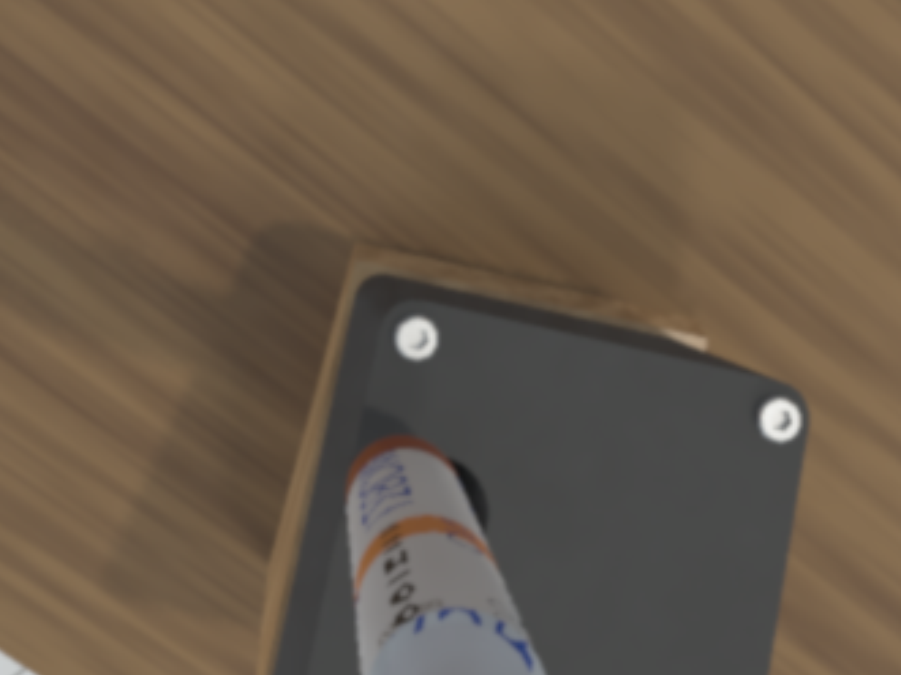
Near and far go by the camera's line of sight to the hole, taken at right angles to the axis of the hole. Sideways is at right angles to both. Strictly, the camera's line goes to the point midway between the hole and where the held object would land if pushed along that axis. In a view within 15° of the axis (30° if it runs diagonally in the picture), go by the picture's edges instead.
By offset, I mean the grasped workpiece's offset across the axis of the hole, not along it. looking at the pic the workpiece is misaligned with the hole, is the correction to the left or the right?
to the right

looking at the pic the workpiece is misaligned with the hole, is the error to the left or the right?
to the left

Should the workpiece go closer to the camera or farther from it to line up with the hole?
Farther

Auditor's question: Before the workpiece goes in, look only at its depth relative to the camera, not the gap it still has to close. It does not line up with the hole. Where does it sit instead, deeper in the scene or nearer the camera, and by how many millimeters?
Nearer the camera, 7.5 mm

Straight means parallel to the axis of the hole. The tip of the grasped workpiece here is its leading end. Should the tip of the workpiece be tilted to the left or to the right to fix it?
The tip should be tilted to the left.

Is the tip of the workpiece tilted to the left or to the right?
The tip is tilted to the right.
